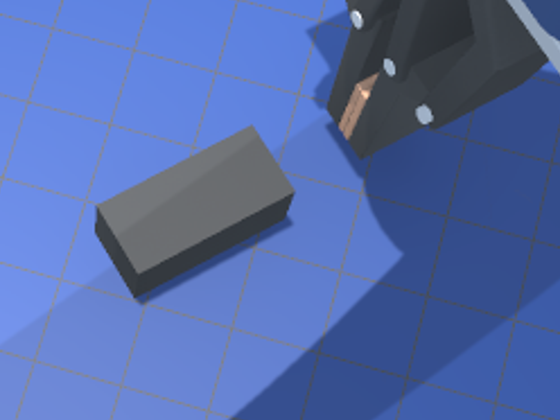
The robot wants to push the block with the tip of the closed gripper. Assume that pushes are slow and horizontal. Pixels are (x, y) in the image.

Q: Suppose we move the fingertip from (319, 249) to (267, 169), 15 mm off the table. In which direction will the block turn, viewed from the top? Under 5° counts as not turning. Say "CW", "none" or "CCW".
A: CCW
